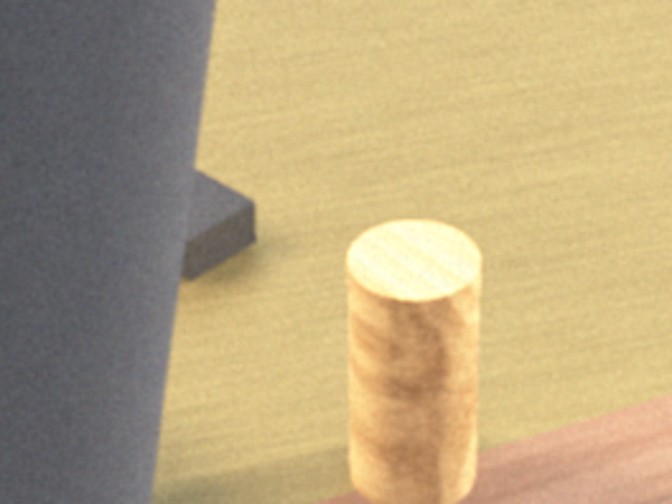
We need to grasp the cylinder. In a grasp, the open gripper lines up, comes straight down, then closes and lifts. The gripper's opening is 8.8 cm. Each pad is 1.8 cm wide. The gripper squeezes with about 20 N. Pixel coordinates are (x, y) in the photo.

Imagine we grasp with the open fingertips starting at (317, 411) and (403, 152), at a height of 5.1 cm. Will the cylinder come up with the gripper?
Yes
